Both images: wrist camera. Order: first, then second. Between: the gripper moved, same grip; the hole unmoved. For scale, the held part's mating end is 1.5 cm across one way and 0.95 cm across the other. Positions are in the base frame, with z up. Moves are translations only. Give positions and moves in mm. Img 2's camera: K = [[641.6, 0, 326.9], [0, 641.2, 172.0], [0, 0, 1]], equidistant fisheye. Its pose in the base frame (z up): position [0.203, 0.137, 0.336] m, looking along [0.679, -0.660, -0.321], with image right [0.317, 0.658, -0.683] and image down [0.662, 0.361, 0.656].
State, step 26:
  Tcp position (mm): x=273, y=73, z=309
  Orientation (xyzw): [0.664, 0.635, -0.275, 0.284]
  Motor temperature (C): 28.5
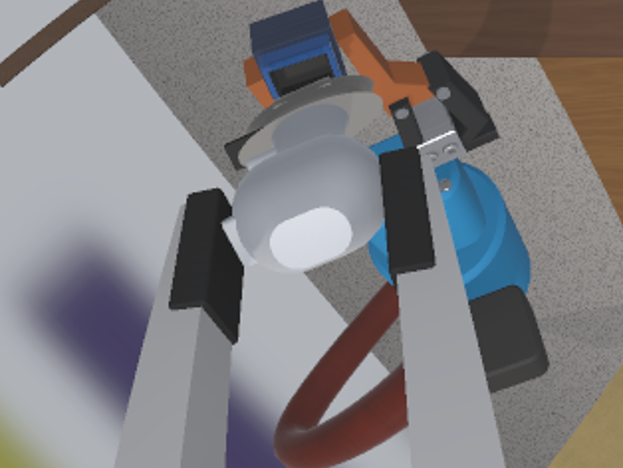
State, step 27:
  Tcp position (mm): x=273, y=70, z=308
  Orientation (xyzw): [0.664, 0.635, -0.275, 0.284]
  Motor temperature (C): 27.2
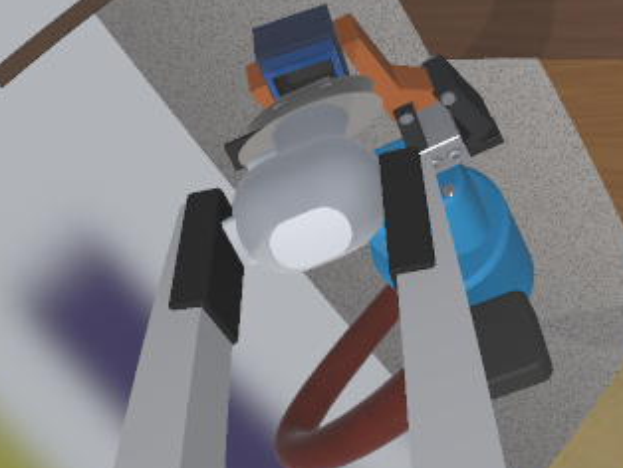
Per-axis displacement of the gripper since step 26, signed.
x=0, y=-3, z=-1
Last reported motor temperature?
27.2 C
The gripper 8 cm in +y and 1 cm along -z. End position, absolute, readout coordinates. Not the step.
x=273, y=150, z=298
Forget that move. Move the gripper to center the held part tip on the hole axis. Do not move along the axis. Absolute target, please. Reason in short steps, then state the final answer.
Now at x=273, y=70, z=308
Move by x=2, y=0, z=0
x: 273 + 2 = 275
y: 70 + 0 = 70
z: 308 + 0 = 308
Answer: x=275, y=70, z=308
